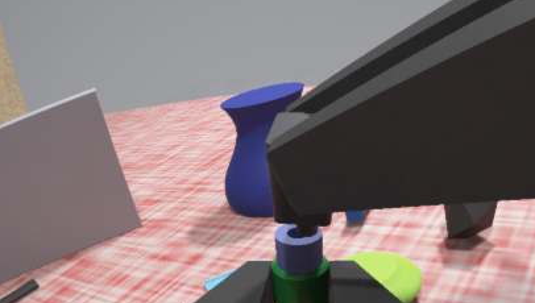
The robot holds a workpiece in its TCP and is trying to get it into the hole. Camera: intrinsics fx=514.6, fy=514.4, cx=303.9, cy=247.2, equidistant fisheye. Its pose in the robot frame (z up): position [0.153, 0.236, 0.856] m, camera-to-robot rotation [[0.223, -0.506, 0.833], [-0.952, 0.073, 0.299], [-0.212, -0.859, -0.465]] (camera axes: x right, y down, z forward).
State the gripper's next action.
Swing the workpiece's rear end 12° further from the camera, pivoting on its tip. Shift the workpiece 2.3 mm to the left and 5.3 mm further from the camera. Then push it straight in.
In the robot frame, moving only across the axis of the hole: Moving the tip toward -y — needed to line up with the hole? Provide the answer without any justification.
no
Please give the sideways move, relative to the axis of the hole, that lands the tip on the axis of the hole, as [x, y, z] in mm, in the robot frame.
[4.5, 3.4, 0.6]
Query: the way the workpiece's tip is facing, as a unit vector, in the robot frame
[0.20, 0.21, -0.96]
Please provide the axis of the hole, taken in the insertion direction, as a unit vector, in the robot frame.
[0.00, 0.18, -0.98]
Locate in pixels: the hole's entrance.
(298, 232)
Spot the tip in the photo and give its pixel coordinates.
(307, 230)
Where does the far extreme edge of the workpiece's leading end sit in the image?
(307, 223)
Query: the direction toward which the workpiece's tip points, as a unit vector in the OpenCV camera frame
[0.05, 0.74, 0.67]
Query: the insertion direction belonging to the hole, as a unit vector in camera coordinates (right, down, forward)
[0.03, 0.86, 0.51]
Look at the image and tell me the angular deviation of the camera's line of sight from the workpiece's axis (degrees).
49
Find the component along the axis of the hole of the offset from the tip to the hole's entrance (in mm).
3.4
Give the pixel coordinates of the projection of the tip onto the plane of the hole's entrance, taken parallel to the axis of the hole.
(308, 242)
